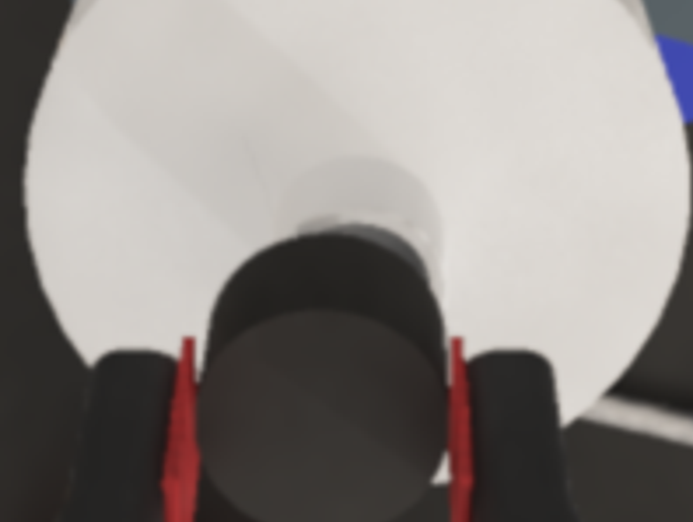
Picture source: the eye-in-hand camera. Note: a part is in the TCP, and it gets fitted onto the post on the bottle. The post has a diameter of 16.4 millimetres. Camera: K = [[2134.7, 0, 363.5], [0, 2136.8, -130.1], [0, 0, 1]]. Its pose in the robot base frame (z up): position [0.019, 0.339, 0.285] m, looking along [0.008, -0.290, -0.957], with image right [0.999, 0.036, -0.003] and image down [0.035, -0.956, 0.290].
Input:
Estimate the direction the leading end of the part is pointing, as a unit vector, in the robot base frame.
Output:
[0.01, 0.00, -1.00]
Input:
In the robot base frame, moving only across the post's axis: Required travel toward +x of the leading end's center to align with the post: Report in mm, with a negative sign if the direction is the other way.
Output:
2.5
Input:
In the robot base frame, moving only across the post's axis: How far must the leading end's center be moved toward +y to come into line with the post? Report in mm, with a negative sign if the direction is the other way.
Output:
0.5
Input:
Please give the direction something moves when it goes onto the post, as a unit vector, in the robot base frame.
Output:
[0.00, 0.00, -1.00]
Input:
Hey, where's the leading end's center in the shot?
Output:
(327, 339)
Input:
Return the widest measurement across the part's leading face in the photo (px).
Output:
239
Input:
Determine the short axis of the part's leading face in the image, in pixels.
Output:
212
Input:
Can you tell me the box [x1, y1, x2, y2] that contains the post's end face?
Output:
[265, 208, 447, 372]
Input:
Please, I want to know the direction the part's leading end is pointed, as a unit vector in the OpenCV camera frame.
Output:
[0.01, -0.29, 0.96]
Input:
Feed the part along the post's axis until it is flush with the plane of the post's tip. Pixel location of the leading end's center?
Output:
(328, 295)
